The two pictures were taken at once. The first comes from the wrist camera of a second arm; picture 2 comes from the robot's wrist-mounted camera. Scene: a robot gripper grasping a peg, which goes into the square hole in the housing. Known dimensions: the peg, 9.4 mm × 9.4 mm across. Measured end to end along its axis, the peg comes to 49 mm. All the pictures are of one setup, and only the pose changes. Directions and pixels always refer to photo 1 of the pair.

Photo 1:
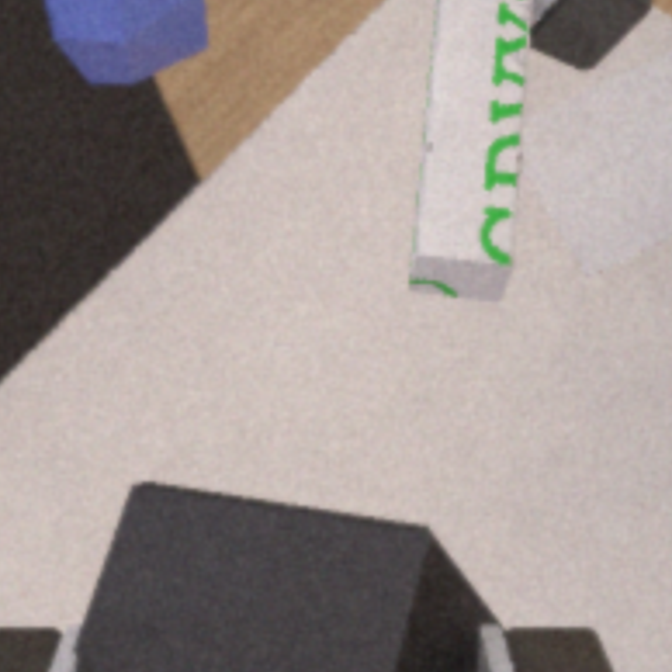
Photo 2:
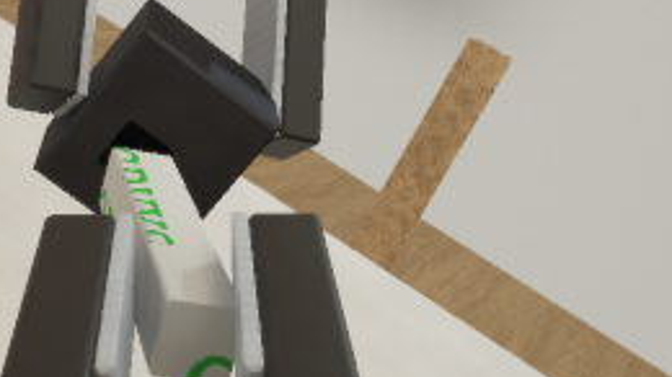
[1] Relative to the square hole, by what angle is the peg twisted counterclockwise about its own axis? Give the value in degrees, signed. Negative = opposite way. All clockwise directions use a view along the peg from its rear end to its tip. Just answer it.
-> 24

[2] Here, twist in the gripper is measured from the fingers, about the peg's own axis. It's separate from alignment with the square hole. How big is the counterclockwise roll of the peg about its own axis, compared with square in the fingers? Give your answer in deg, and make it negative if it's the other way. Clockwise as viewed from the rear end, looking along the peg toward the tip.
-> -15

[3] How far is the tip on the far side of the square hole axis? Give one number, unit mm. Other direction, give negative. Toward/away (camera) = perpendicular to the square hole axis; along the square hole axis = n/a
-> -7.1

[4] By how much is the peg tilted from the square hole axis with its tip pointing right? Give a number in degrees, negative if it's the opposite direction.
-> 10

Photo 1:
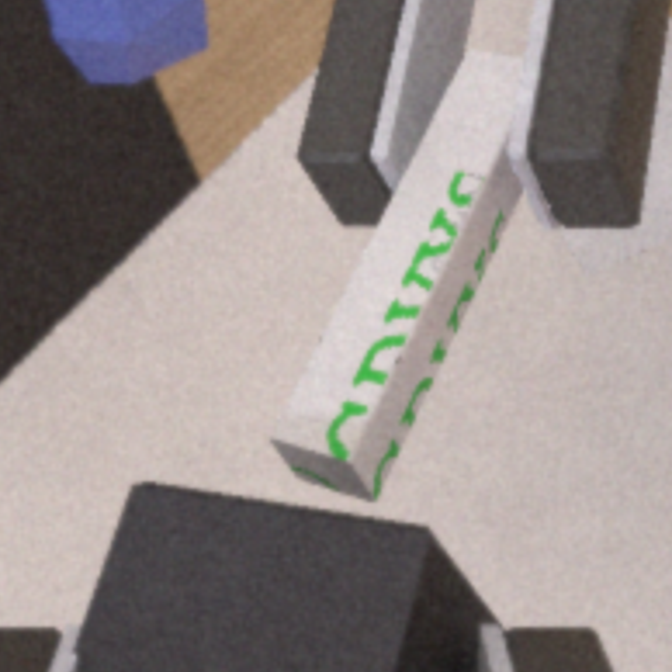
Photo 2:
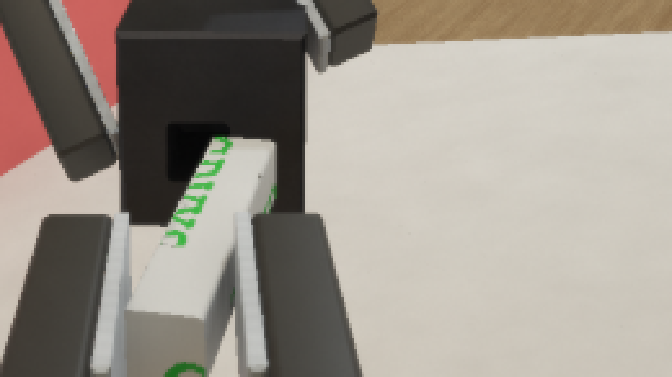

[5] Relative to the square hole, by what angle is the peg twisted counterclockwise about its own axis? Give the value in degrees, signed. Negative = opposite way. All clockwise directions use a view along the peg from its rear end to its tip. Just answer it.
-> 0

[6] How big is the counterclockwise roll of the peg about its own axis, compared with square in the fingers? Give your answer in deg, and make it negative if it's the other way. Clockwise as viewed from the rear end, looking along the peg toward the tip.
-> 0

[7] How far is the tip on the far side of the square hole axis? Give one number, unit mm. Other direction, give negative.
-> 1.8

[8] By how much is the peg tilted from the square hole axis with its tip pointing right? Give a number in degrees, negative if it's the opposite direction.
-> -9

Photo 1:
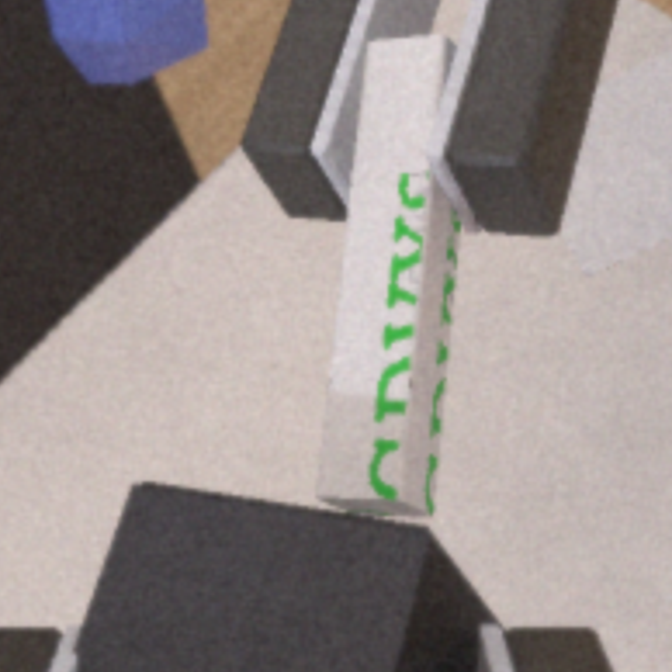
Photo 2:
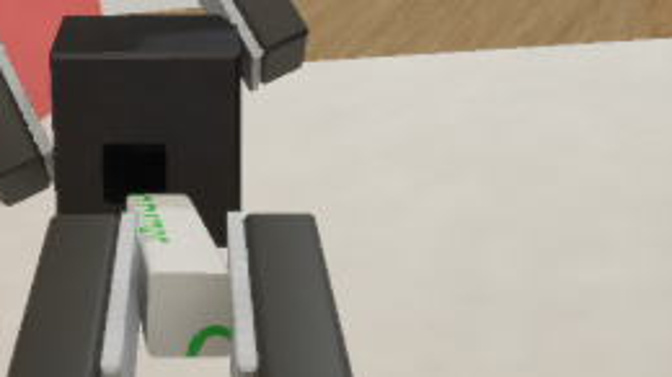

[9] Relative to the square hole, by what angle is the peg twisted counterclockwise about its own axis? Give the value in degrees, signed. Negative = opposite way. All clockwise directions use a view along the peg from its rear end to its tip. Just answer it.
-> -3

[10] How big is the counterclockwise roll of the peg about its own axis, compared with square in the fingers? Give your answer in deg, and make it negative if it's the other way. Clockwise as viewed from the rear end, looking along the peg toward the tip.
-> -3

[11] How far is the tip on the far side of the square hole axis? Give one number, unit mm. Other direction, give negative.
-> 6.0

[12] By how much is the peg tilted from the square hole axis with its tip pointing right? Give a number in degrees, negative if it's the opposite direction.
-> 10

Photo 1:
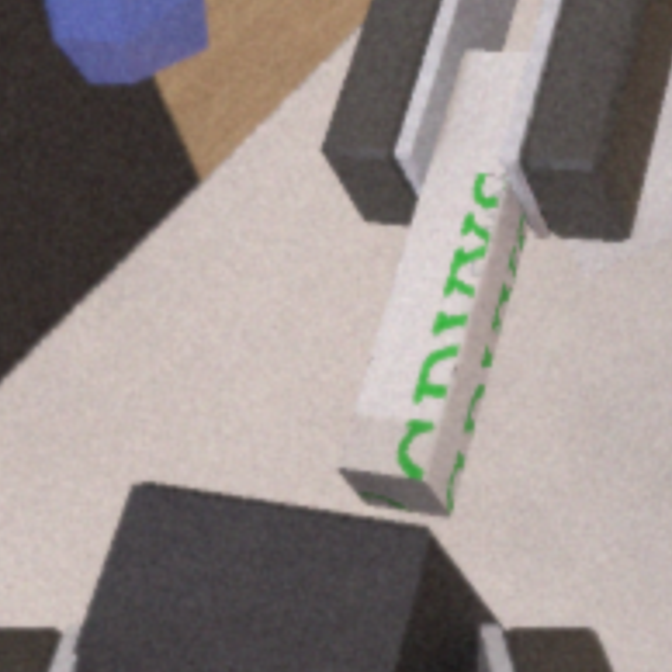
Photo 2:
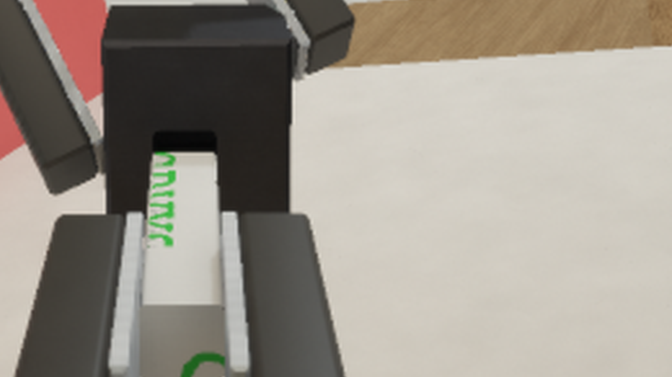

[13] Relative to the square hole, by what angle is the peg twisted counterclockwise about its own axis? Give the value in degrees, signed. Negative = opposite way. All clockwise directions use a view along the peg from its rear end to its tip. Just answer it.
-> 0

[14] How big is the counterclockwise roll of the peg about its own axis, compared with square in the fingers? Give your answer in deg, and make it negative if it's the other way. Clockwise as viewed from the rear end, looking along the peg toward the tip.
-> 0

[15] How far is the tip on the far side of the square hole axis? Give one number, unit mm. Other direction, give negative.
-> 0.0

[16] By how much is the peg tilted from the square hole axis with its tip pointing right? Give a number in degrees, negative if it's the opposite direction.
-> 0

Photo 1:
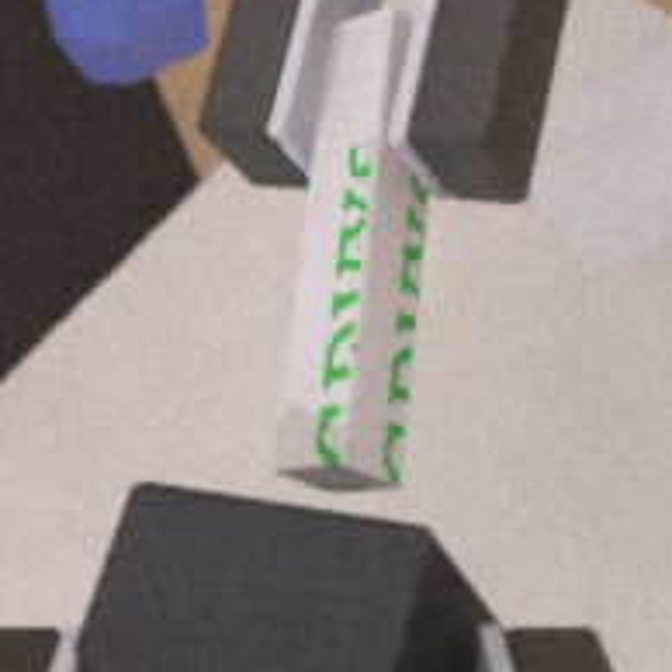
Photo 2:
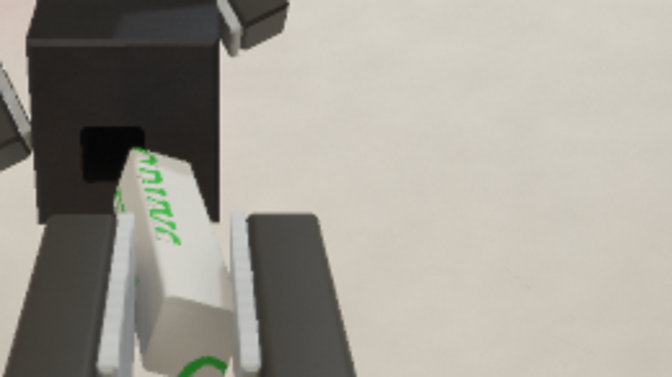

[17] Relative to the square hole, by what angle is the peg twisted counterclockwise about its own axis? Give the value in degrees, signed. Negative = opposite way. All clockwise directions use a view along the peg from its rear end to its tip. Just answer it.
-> -20

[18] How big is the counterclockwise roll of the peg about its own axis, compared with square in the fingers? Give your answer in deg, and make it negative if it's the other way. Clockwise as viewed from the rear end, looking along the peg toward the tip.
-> -20

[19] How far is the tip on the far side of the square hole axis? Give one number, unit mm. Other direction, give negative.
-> 2.5

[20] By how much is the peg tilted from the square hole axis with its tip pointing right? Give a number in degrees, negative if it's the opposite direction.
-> 10
